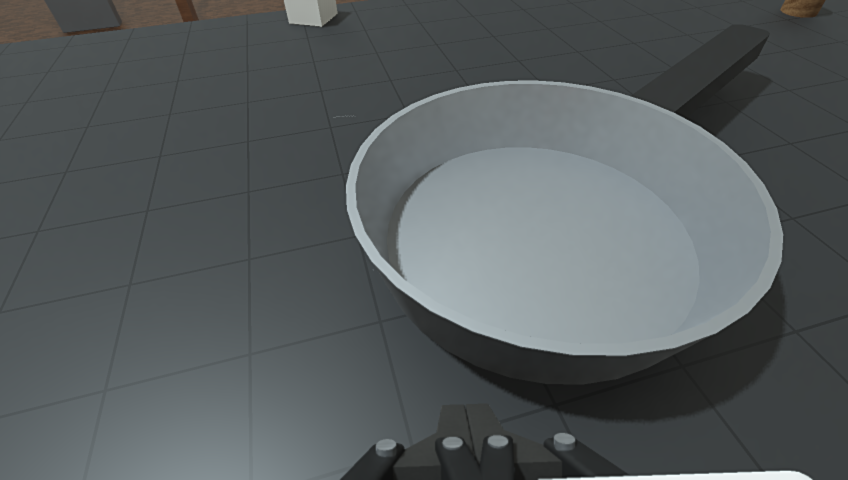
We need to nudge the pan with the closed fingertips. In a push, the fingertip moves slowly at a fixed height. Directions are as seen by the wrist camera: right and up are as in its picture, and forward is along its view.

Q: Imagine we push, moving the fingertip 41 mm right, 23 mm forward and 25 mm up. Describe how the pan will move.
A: It slides, and turns counterclockwise by about 15° (seen from above).
